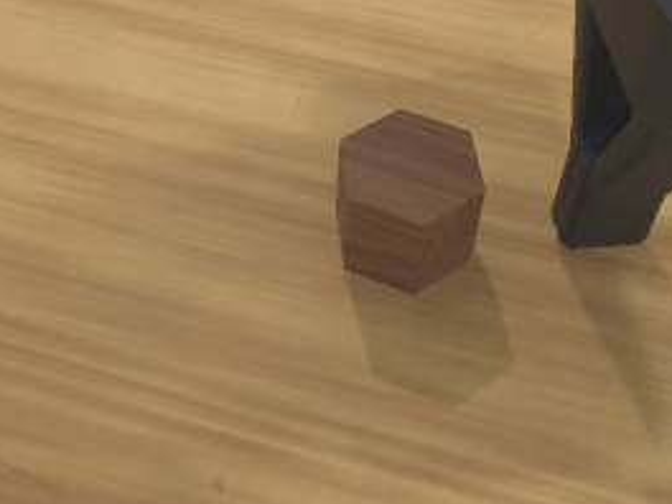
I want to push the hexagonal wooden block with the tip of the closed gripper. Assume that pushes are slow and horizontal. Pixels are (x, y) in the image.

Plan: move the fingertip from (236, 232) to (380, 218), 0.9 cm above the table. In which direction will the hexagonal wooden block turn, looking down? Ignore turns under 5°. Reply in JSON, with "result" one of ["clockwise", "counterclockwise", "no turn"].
{"result": "no turn"}
